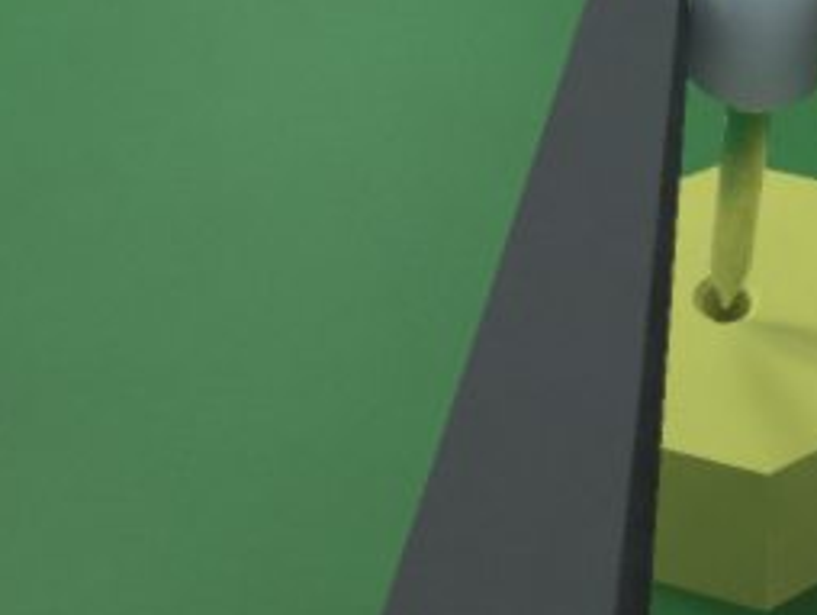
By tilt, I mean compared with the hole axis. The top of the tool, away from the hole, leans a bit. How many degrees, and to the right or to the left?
5° to the right
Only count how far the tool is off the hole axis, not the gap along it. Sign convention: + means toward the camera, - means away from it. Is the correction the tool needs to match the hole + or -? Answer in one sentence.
The correction is -.
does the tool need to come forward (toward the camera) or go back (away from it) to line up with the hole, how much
back, 3 mm
